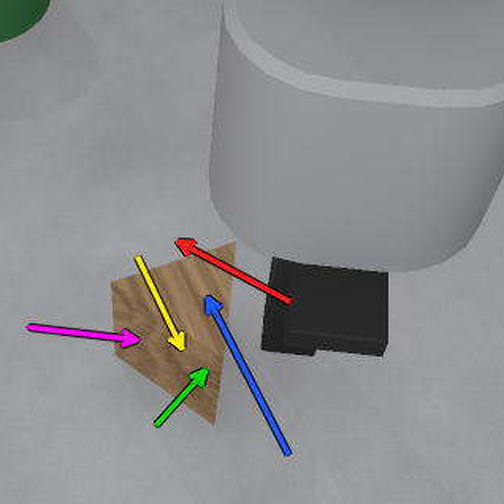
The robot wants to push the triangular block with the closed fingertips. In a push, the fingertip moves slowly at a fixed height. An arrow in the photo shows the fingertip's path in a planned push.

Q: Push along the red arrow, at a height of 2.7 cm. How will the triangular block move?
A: It slides, and turns counterclockwise by about 50° (seen from above).
